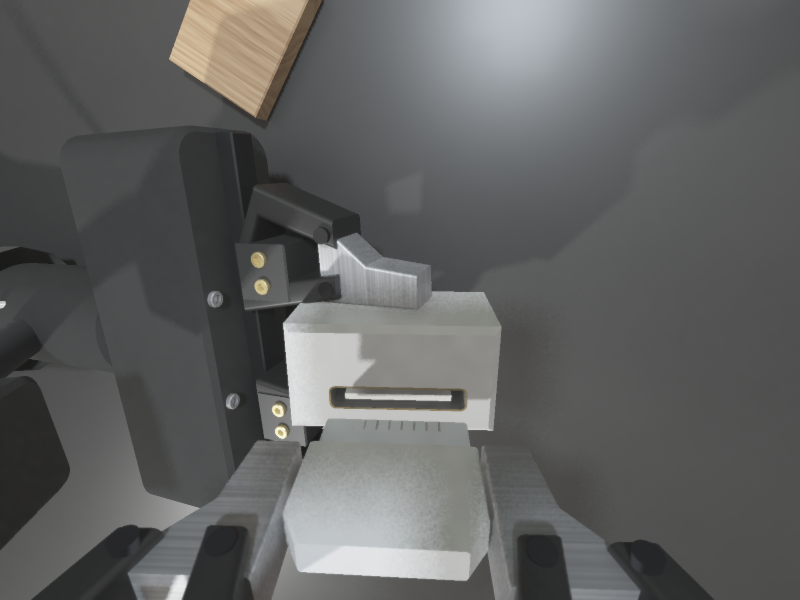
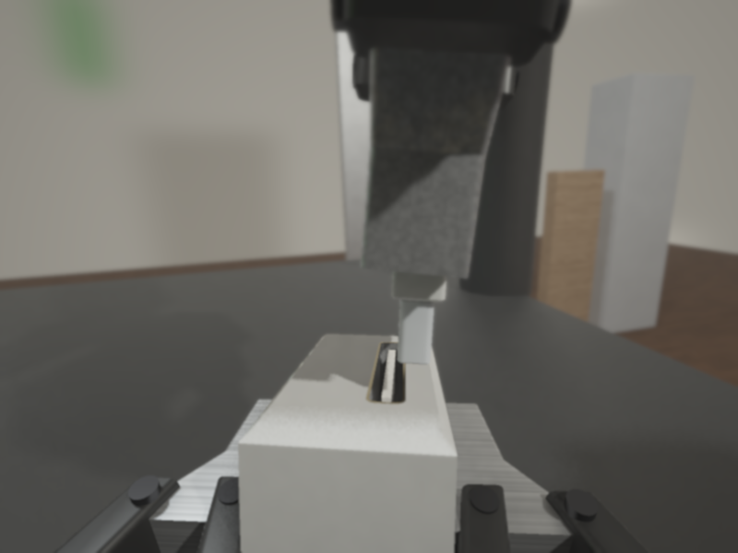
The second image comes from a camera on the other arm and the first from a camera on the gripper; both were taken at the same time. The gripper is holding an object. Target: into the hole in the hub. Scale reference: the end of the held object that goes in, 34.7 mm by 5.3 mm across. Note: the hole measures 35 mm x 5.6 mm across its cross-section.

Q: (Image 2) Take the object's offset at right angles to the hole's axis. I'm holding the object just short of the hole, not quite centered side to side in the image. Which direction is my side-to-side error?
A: Rightward.
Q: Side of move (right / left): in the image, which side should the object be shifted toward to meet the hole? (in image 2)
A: Left
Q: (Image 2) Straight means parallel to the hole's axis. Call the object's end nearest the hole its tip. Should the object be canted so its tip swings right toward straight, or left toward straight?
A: Right
